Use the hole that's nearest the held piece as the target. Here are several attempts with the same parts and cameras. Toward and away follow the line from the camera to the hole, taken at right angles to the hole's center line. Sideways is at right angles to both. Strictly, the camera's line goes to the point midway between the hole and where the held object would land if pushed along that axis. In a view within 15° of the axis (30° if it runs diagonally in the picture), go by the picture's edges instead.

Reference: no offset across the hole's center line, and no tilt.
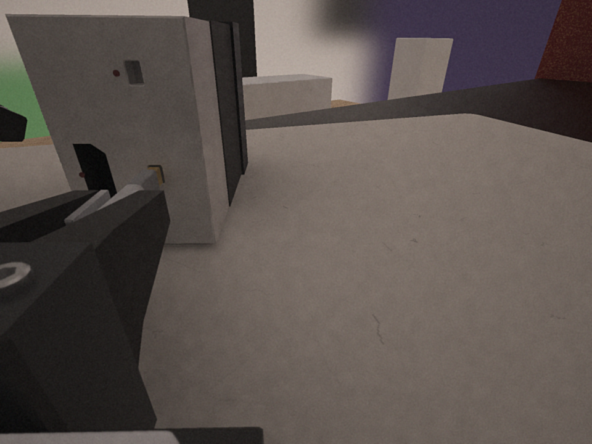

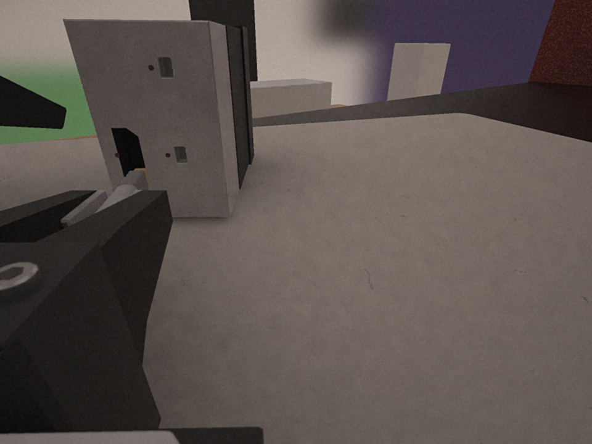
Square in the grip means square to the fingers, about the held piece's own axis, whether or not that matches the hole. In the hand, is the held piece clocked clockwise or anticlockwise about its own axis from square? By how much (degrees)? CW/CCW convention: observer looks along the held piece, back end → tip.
0 degrees

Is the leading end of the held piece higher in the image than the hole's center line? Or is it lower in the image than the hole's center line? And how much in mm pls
0 mm

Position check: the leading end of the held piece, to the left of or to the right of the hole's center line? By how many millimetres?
left, 7 mm

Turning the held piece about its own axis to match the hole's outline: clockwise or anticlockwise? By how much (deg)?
0 degrees
